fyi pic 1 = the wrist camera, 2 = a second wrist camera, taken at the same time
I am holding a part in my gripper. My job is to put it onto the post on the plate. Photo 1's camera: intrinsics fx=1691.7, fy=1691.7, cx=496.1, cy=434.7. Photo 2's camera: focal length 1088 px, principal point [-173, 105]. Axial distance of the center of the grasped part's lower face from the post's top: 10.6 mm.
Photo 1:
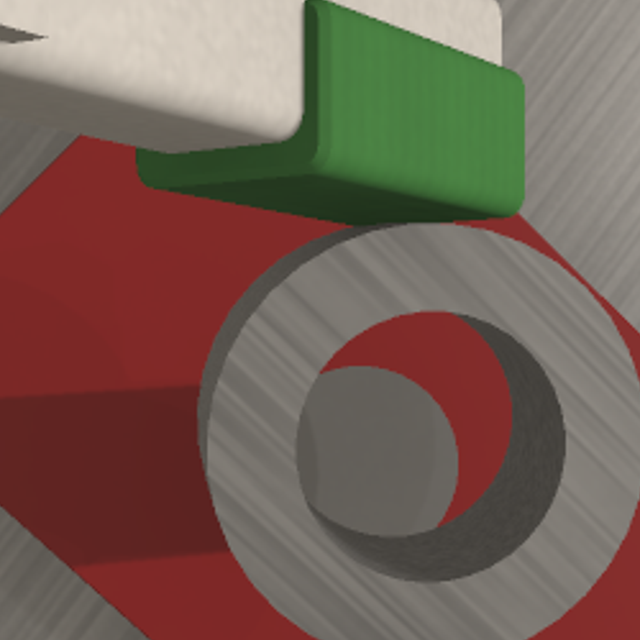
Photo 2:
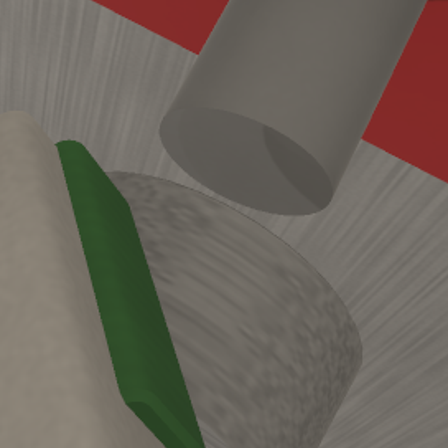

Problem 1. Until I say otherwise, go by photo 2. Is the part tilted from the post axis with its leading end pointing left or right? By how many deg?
4° right

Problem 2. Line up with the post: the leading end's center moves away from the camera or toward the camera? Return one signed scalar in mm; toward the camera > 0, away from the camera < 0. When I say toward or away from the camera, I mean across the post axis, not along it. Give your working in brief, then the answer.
Leading end at [197, 283], post at [242, 163]
Gap along the axis ≈ 10.6 mm
Pushed straight on, it lands at [247, 185]
Its miss has a component of 17.8 px away from the camera
Scale that way ≈ 5.25 px/mm
Offset = 17.8 / 5.25 = 3.4 mm
So: 3.4

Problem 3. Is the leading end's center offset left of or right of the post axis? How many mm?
1.3 mm right

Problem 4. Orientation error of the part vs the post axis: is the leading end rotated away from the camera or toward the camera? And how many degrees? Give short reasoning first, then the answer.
If it were straight, the part would be seen about 68° from end-on
It's seen about 62° from end-on
Its tail end leans 68 - 62 = 6° toward the camera, so its leading end points away from the camera
So: 6° away
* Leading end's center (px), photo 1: [395, 418]
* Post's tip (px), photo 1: [361, 464]
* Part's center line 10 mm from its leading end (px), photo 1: [418, 436]
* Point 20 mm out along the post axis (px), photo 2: [140, 358]
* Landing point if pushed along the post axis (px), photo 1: [374, 420]
